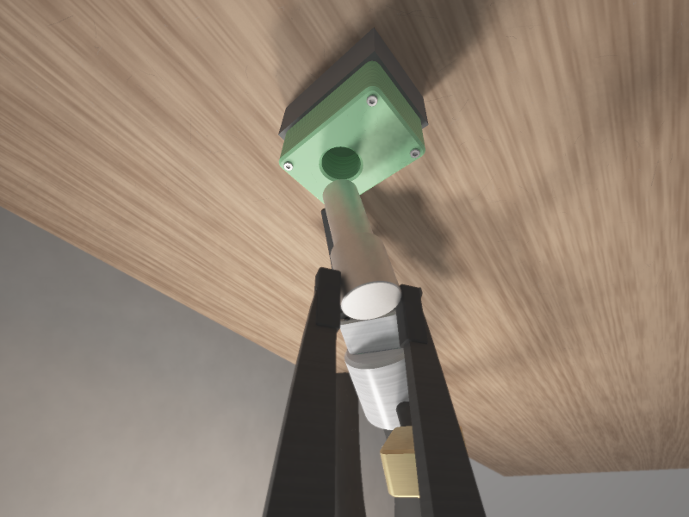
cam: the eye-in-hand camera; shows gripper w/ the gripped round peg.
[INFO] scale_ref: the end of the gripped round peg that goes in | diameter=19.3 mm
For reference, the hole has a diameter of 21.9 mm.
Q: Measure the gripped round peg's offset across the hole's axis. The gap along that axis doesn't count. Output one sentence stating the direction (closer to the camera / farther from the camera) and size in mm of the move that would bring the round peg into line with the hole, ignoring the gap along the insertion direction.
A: Move it 7 mm closer to the camera.

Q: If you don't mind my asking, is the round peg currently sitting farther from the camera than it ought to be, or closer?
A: farther

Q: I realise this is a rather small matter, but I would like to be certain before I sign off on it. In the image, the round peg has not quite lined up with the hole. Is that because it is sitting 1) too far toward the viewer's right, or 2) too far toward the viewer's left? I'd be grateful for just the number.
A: 1

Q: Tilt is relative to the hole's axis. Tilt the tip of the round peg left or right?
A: Right

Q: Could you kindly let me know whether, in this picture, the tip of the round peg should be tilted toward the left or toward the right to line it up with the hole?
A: The tip should be tilted toward the right.

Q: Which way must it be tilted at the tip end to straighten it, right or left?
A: right

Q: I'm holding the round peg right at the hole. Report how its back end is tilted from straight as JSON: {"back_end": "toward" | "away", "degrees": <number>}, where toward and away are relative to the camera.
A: {"back_end": "toward", "degrees": 5.3}

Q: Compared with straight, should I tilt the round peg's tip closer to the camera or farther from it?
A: Closer to the camera.
